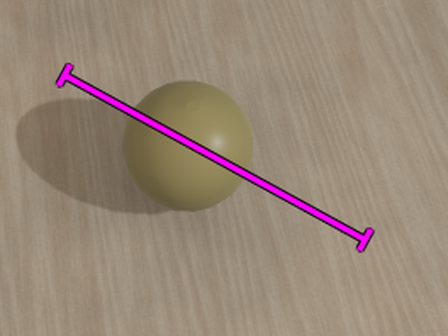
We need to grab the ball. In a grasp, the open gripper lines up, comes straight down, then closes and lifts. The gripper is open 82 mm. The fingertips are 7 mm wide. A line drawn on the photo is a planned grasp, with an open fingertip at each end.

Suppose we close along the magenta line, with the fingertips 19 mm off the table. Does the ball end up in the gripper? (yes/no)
yes
